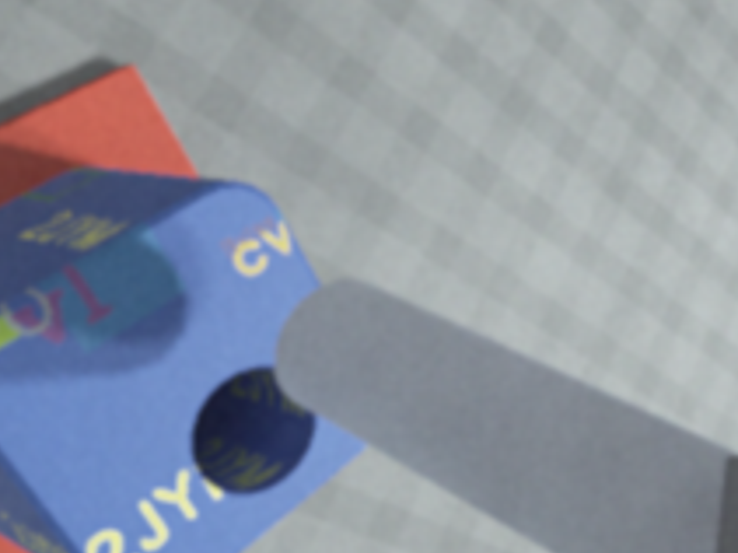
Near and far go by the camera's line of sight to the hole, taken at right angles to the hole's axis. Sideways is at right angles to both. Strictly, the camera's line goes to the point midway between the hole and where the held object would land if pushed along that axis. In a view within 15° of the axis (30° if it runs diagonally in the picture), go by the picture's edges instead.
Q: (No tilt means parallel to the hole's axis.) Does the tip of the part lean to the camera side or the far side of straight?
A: It leans to the camera side, by 6.6°.
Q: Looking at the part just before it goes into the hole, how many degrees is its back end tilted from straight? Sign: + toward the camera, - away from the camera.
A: -6.6°
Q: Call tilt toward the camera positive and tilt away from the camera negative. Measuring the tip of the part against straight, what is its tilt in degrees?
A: +6.6°
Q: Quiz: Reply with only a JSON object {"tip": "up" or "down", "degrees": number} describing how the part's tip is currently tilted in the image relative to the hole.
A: {"tip": "up", "degrees": 8.3}
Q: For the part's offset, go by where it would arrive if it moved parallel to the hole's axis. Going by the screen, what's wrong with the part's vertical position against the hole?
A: It's high
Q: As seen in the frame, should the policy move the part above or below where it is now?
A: Below
